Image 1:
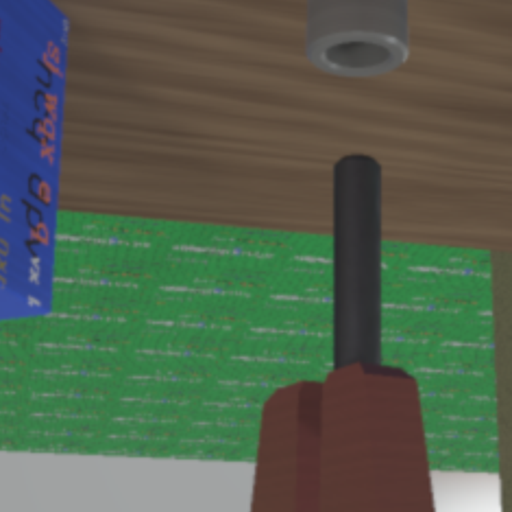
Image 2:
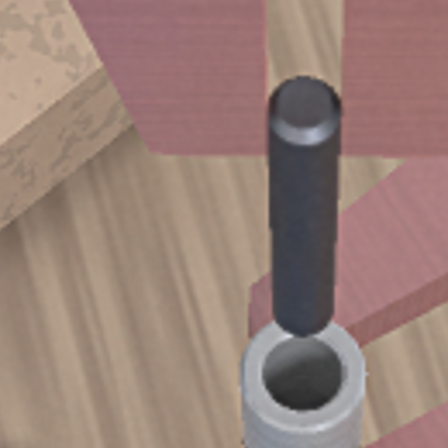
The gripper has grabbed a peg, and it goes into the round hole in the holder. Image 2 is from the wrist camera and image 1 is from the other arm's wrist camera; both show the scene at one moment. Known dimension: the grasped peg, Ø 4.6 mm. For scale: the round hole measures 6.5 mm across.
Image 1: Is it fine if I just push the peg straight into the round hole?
Yes. It's lined up and straight, so push it straight in.
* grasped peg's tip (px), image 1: [357, 160]
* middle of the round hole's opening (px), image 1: [357, 57]
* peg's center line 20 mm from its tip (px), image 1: [357, 360]
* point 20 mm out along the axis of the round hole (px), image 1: [357, 251]
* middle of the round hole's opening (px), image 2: [302, 371]
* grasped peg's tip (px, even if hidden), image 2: [303, 312]
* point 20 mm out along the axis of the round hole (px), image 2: [303, 253]
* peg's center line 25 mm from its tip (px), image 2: [304, 135]
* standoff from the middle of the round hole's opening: 10.8 mm
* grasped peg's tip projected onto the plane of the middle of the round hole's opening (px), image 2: [302, 371]
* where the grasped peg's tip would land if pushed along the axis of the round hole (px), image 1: [357, 57]
